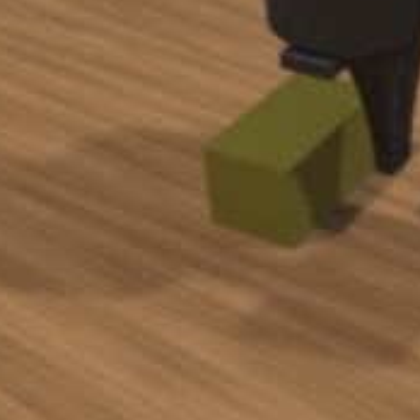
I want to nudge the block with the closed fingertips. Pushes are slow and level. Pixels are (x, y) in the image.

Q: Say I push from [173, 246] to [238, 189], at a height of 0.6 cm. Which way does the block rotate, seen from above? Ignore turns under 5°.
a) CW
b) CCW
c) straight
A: a
